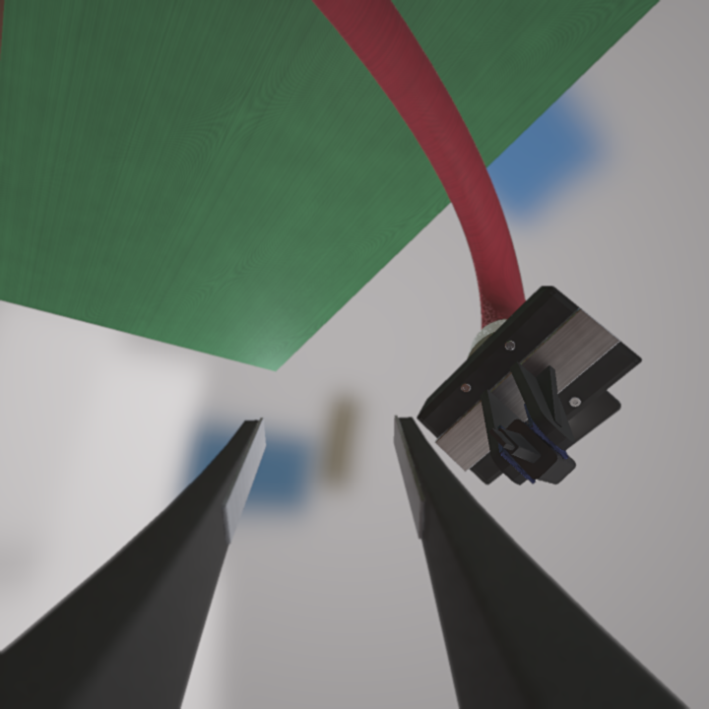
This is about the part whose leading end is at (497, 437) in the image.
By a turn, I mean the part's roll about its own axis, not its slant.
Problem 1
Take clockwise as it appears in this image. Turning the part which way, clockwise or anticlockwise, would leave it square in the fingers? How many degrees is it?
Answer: 5.9° clockwise
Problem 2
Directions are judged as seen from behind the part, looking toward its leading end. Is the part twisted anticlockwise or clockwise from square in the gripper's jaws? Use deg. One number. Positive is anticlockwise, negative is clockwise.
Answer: -5.9
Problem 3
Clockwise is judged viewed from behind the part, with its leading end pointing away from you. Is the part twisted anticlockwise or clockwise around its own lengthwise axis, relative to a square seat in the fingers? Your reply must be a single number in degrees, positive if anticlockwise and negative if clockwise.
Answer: -5.9
